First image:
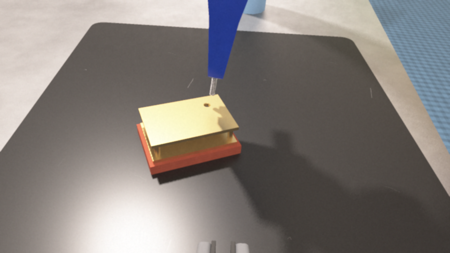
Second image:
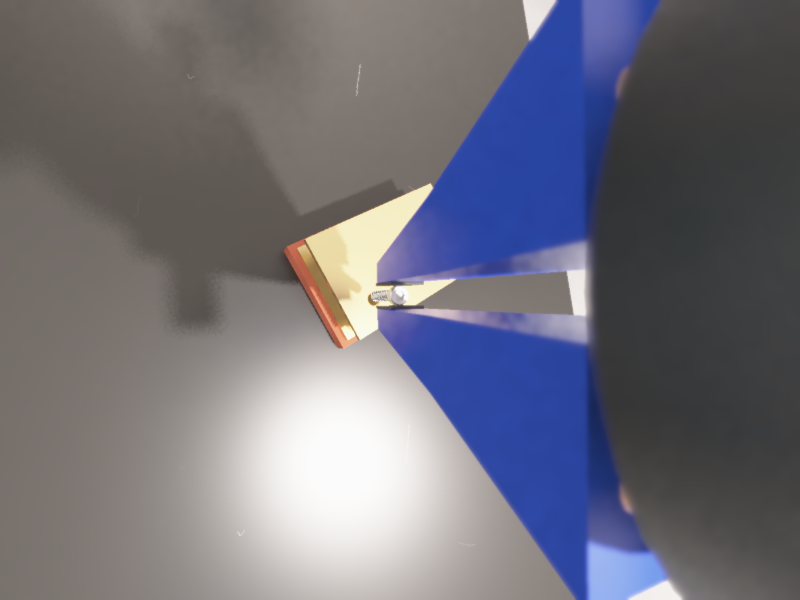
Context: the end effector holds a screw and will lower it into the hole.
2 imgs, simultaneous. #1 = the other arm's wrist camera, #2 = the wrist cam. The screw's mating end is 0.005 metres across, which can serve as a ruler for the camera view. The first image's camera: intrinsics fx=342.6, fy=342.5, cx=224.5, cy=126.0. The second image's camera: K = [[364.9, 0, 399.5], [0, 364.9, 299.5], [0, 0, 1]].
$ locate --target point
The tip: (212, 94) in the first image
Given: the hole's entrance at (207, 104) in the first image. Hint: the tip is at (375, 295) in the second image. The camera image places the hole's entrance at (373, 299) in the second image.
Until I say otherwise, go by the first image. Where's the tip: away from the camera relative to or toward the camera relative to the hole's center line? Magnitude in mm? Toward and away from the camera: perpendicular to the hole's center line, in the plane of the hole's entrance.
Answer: Toward, 0.5 mm
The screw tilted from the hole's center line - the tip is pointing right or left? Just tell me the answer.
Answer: Left
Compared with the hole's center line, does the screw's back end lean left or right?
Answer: Right
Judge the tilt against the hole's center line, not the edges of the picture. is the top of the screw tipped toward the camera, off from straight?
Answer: no
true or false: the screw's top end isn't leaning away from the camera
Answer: false
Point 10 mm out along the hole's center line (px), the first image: (207, 96)
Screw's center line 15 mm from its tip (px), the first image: (214, 80)
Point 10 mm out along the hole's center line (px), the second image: (382, 296)
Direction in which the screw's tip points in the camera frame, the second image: [-0.38, -0.01, 0.93]
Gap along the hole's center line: 12.7 mm
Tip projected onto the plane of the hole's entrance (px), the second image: (365, 299)
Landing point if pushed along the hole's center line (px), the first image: (211, 105)
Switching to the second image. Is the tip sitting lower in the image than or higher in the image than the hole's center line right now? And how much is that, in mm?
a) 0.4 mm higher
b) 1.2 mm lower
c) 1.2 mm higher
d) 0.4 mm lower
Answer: c
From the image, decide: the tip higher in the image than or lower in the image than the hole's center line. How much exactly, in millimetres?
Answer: Higher, 1.2 mm
